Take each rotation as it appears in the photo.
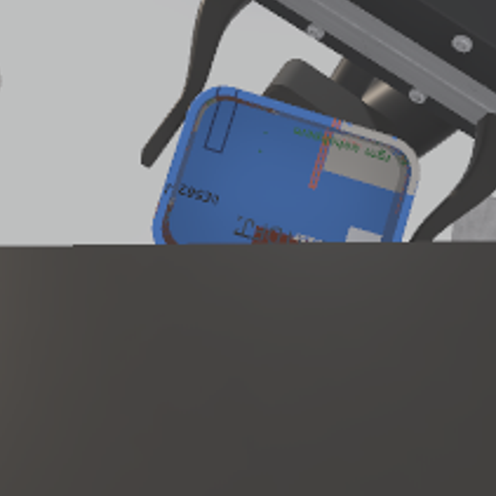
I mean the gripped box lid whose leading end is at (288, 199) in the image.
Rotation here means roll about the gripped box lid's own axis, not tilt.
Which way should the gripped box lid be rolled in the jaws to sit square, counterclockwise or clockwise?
clockwise
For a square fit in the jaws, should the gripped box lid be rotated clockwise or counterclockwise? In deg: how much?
15° clockwise
